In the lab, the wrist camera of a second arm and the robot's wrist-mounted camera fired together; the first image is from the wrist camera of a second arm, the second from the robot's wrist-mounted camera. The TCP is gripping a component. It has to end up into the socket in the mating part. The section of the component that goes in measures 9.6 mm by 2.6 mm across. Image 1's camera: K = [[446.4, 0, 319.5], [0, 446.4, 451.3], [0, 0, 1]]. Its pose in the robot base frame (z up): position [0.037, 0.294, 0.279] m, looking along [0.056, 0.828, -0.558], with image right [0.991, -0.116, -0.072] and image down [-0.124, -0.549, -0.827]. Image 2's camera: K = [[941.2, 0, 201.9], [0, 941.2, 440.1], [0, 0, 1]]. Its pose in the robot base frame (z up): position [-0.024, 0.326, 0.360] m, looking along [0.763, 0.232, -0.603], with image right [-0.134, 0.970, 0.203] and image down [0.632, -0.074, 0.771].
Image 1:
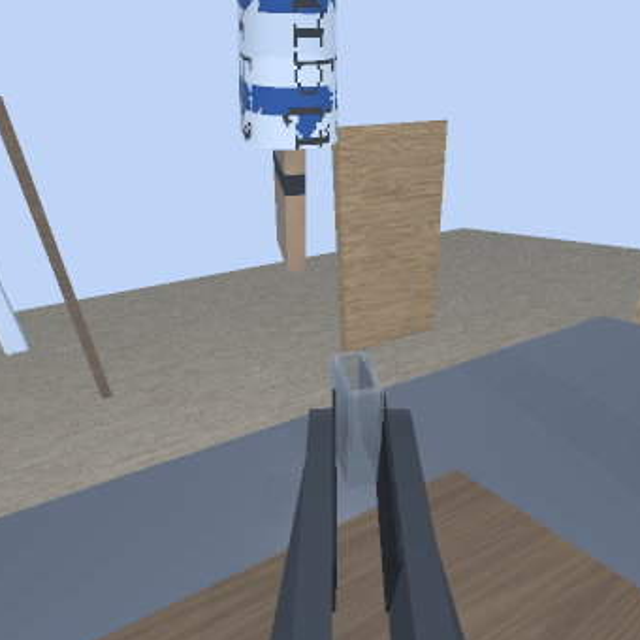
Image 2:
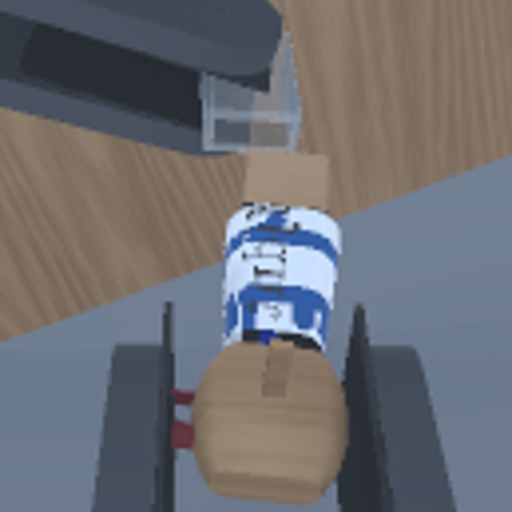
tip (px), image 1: (290, 255)
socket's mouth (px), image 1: (356, 370)
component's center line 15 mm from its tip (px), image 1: (288, 135)
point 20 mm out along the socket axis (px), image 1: (358, 257)
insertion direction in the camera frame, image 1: [0.04, 0.71, 0.70]
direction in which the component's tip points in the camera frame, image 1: [-0.03, 0.64, 0.77]
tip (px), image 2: (287, 160)
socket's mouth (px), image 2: (252, 133)
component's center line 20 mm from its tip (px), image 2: (279, 275)
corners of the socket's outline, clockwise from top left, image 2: (214, 119), (291, 122), (288, 147), (212, 144)
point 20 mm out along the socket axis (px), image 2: (260, 222)
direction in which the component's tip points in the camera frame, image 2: [0.10, -0.80, 0.59]
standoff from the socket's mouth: 20.7 mm
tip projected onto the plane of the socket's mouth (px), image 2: (275, 70)
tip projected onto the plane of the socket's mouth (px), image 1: (300, 372)
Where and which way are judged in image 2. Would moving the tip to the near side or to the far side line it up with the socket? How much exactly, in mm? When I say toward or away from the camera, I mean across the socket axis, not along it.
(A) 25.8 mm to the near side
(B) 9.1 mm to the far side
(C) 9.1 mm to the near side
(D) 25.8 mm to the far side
B
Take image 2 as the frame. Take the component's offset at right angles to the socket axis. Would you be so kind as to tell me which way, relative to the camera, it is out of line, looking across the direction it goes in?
Toward the camera
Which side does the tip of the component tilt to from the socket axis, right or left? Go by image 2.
right
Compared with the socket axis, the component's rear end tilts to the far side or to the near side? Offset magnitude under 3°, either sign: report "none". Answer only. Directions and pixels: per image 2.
none
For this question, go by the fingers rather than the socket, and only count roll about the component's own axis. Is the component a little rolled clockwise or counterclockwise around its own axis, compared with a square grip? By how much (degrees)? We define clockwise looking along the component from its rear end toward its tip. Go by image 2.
clockwise, 3°
